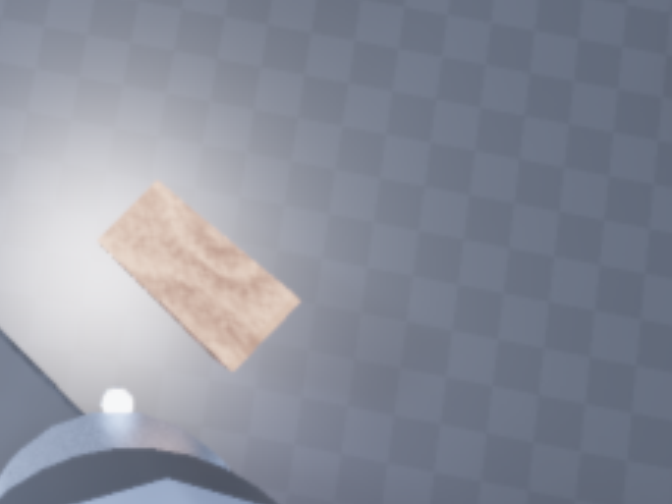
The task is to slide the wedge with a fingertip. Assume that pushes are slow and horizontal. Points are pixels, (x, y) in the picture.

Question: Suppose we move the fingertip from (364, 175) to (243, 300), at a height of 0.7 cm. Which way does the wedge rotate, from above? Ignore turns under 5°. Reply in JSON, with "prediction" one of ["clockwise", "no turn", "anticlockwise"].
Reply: {"prediction": "clockwise"}
